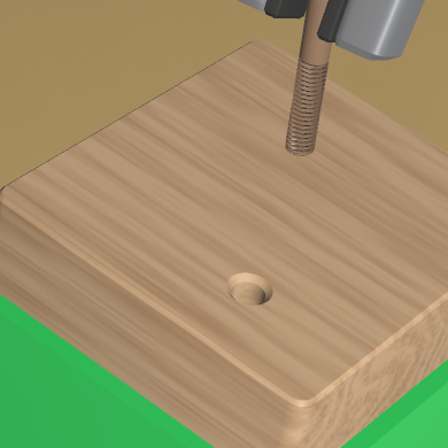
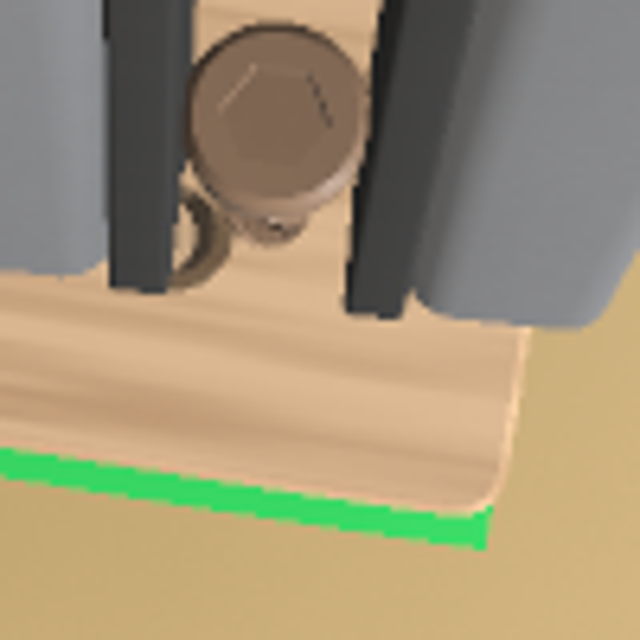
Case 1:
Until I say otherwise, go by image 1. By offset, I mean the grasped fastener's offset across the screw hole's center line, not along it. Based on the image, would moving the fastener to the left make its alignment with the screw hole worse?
No

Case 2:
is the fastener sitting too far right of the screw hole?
yes

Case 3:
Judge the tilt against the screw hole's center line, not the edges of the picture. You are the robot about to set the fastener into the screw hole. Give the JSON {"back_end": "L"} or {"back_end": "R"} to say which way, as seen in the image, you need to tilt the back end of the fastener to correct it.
{"back_end": "R"}

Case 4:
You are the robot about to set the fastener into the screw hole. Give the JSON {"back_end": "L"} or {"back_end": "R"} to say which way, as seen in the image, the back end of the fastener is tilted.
{"back_end": "L"}

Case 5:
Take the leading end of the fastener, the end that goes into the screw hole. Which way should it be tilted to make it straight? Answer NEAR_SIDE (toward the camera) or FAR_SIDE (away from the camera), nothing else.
FAR_SIDE

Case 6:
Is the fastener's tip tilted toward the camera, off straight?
Yes.
